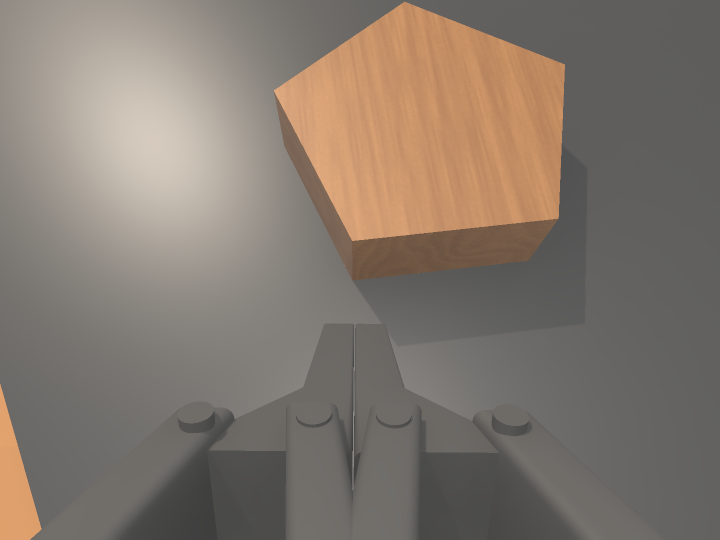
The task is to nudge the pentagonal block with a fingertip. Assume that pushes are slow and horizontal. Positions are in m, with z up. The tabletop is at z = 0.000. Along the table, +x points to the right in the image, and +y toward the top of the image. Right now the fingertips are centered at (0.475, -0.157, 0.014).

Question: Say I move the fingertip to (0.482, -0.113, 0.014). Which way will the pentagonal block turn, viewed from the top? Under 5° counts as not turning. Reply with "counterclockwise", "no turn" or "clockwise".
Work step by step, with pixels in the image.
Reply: The push goes from (354, 364) to (386, 171).
In the image, it goes mostly up.
The center of mass is at (424, 143). Projected to the push's height, it's at (426, 134).
The push's line passes left of the center of mass.
Pushing up, left of the center of mass, turns it clockwise.
Answer: clockwise

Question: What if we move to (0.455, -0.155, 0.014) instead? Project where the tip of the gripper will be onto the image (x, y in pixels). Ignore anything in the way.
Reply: (248, 353)
